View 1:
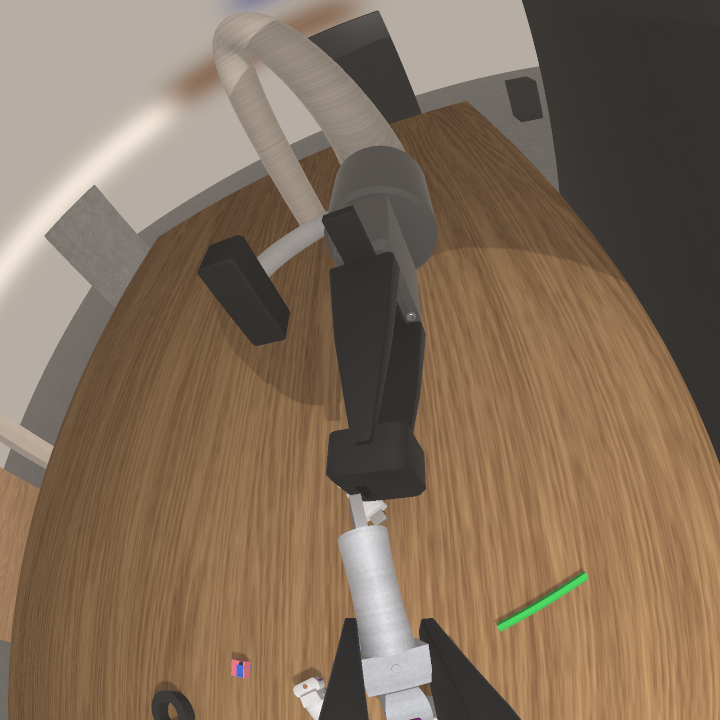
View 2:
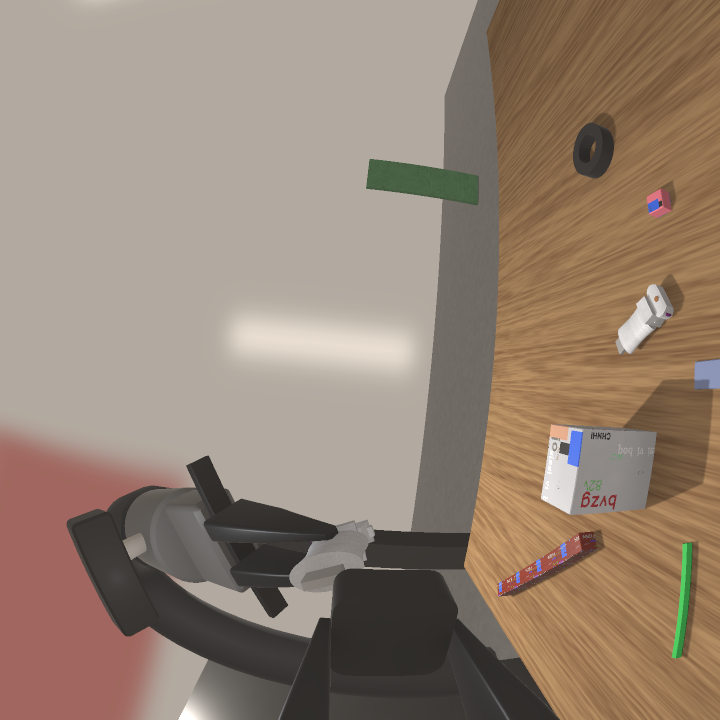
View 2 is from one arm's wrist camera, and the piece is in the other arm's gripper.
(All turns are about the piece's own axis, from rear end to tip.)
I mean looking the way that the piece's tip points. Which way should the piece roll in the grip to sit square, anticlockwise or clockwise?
clockwise
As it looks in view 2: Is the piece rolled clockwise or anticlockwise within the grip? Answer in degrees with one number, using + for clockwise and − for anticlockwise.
4
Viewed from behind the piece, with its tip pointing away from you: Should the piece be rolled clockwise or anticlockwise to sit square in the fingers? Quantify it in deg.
clockwise, 4 degrees
